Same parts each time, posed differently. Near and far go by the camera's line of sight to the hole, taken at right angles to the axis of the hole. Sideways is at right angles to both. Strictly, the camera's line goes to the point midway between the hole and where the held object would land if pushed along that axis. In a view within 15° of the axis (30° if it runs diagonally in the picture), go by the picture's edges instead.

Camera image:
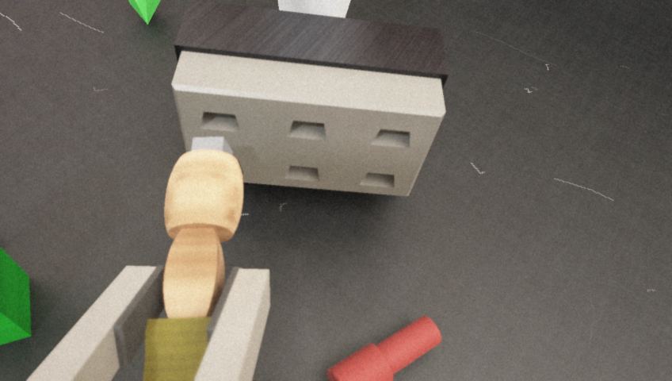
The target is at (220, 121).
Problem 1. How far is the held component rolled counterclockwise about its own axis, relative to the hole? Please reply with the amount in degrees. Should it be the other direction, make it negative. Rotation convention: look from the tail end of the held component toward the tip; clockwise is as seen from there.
6
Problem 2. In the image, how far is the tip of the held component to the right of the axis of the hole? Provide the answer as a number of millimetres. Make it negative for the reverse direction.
-1.4
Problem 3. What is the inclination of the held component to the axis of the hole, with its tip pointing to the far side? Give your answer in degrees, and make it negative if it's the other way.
-2
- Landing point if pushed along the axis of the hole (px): (218, 110)
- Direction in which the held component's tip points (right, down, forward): [-0.04, -0.86, 0.51]

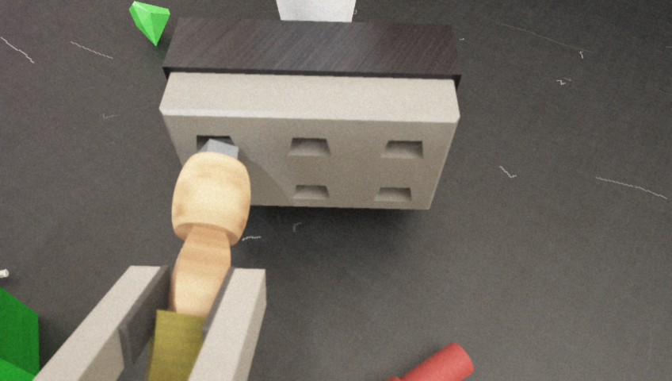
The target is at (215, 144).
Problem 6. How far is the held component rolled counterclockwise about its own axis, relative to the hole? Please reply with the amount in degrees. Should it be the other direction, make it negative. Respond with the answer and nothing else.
-25
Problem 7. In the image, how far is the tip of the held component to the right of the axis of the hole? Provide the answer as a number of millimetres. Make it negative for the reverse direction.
2.1
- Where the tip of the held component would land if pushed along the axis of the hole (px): (221, 147)
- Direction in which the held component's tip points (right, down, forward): [-0.01, -0.82, 0.57]

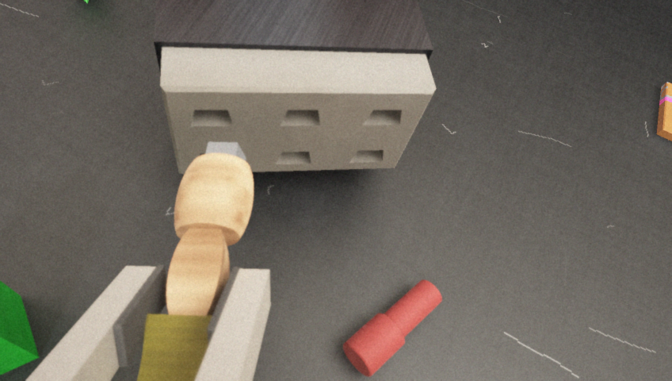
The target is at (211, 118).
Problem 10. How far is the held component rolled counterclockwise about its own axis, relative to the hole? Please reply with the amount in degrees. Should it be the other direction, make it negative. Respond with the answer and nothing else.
9
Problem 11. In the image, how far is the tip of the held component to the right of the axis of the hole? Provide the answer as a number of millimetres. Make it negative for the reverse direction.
4.1
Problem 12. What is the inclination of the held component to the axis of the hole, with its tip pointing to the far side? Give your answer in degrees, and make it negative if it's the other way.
5
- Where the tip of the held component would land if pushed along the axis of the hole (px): (224, 117)
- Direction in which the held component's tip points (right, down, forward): [0.02, -0.82, 0.57]

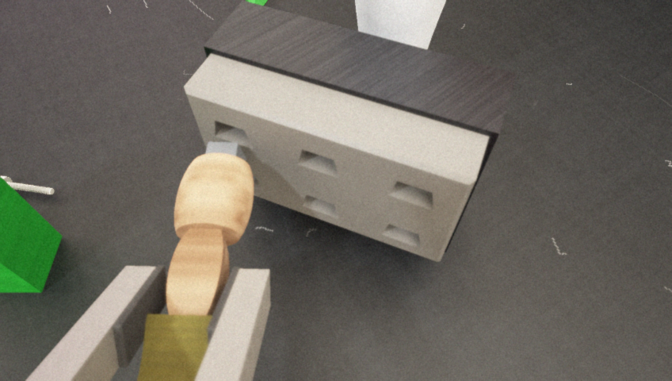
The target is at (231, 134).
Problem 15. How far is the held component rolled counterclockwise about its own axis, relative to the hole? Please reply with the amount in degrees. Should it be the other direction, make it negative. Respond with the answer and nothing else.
-1
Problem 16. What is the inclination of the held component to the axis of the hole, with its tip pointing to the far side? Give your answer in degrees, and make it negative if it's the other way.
13
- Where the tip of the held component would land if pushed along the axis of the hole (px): (231, 139)
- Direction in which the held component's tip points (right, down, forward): [0.02, -0.82, 0.57]

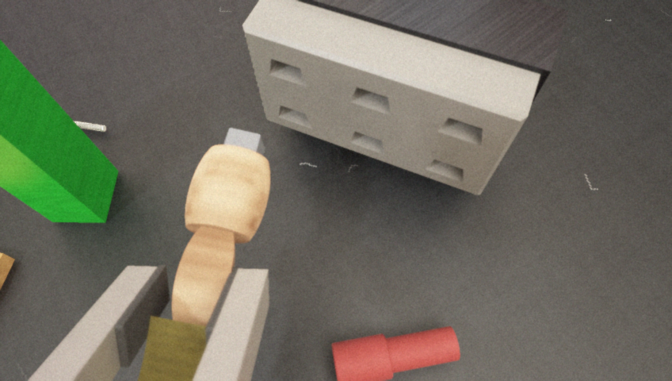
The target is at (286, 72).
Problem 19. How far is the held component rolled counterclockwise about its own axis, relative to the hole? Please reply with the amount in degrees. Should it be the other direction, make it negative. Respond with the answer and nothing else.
-11
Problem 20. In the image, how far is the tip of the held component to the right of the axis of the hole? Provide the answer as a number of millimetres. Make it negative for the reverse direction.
-0.8
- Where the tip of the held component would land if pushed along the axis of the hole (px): (286, 68)
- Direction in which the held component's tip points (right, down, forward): [0.16, -0.90, 0.41]

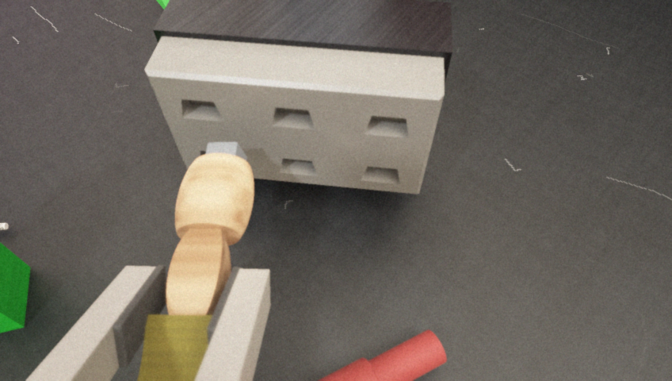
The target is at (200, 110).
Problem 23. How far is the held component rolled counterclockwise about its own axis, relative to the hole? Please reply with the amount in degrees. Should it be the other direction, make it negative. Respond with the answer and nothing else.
2
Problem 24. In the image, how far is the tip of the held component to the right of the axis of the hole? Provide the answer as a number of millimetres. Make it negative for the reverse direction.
11.7
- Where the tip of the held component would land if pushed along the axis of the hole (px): (233, 127)
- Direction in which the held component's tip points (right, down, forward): [0.02, -0.82, 0.57]

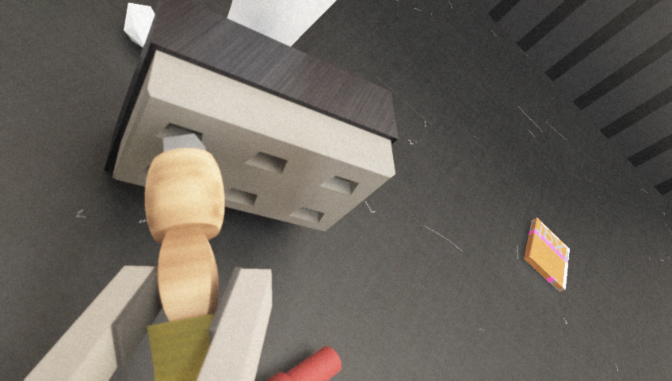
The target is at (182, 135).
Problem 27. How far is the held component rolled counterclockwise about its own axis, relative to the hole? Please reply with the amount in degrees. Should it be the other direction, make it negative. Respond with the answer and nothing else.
31
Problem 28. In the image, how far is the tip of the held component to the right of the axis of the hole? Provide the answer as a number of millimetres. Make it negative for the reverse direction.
0.3
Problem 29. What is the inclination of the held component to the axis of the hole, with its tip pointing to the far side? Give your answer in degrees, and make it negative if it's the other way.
-1
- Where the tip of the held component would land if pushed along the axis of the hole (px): (183, 132)
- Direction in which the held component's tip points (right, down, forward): [-0.20, -0.86, 0.46]

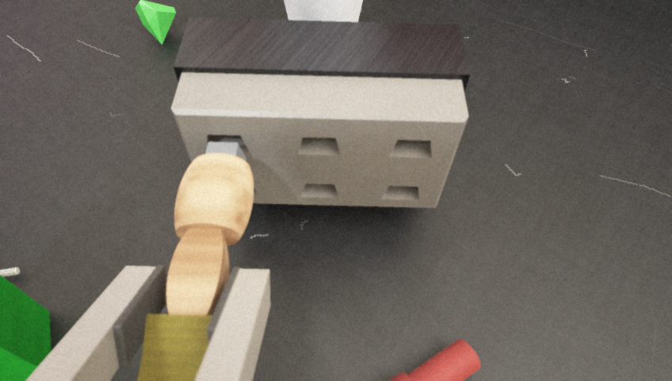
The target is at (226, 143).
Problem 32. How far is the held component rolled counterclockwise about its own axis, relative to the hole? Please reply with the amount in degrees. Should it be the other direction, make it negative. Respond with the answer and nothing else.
0
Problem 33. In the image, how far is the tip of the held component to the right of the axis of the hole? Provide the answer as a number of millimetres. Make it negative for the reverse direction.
0.0
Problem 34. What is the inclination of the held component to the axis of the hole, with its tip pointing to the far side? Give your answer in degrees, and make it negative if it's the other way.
0
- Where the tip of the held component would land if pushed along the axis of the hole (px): (226, 143)
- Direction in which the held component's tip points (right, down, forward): [0.02, -0.82, 0.57]
